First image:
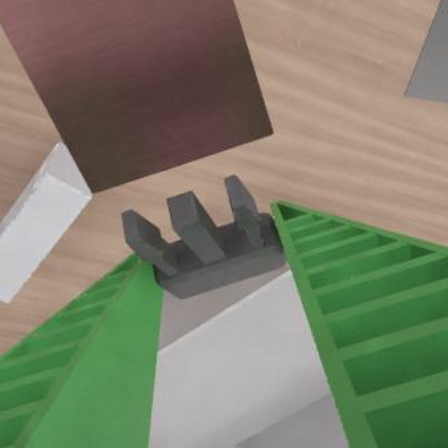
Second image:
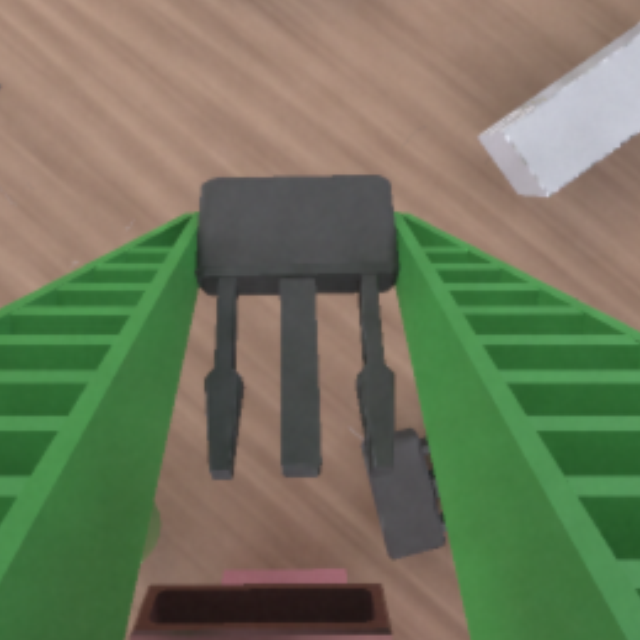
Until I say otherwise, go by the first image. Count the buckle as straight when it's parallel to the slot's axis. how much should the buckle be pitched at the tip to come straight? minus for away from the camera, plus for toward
-30°

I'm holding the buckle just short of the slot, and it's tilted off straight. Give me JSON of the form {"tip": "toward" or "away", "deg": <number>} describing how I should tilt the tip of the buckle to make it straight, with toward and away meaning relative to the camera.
{"tip": "away", "deg": 30}

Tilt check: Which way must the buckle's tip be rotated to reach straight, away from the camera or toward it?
The tip must be rotated 30° away from the camera.

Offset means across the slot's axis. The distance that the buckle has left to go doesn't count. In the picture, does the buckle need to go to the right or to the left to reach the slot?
It needs to go to the right.

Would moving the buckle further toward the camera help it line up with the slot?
Yes

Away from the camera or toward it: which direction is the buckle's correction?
Toward the camera.

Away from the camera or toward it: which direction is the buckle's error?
Away from the camera.
